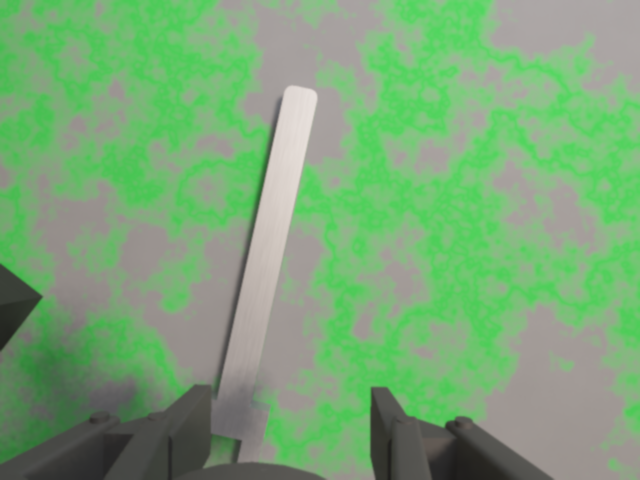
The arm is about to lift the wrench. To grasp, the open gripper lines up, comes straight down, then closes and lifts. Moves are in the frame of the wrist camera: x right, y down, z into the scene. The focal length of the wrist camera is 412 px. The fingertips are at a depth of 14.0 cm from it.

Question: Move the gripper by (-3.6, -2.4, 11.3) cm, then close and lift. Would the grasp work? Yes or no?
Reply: Yes

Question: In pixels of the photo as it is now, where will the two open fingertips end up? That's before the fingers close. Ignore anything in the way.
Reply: (201, 300) and (289, 301)

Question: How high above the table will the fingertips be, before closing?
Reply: 0.8 cm

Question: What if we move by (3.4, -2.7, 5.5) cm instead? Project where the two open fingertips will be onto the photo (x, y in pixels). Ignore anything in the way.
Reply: (313, 312) and (427, 314)

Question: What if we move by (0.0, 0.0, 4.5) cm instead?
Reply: (238, 376) and (358, 377)
